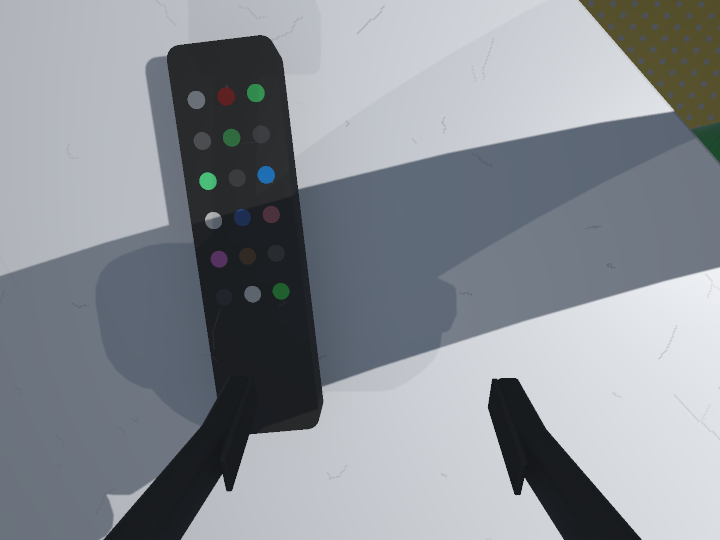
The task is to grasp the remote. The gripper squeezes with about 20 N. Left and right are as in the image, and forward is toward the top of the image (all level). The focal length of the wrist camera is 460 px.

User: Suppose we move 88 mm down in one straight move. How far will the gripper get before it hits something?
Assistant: About 58 mm

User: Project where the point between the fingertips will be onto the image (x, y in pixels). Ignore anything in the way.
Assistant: [372, 320]

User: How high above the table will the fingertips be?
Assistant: -11 mm

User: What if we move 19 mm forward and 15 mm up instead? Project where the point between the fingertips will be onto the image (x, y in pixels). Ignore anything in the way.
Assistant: [372, 344]

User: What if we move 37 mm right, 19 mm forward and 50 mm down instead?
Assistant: [466, 295]

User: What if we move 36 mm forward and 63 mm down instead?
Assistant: [372, 250]

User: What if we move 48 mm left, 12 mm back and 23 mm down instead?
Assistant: [234, 398]
